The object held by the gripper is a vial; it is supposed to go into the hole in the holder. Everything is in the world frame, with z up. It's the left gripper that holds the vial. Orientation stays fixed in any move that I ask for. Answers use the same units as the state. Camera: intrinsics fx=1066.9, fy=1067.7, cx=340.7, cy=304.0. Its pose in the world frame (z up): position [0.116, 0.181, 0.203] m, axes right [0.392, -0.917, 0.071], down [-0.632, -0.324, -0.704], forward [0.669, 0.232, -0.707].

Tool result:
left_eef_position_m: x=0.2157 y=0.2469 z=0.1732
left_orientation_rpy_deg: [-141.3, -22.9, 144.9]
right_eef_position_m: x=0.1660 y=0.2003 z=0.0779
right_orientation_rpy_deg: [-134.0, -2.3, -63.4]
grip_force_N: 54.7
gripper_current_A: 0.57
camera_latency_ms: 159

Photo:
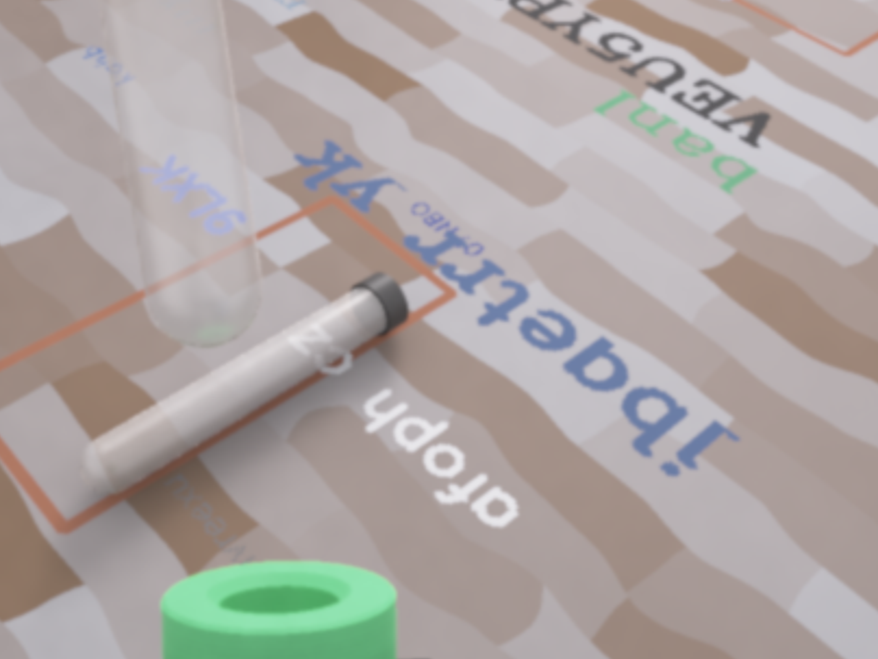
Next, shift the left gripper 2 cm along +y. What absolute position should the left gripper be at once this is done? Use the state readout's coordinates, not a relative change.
x=0.2157 y=0.2669 z=0.1732
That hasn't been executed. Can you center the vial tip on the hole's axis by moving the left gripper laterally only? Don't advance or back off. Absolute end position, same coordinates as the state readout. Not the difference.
x=0.2199 y=0.2418 z=0.1721
